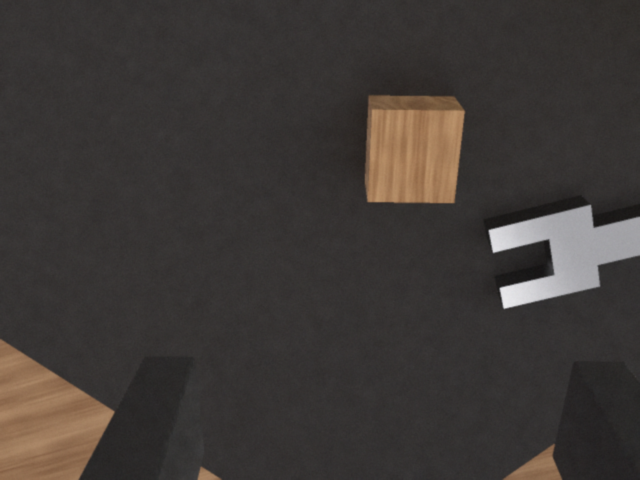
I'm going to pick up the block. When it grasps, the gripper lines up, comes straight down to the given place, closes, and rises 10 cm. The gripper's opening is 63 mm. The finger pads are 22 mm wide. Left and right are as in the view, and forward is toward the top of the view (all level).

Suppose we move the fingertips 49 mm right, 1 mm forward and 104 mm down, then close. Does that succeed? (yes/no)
no
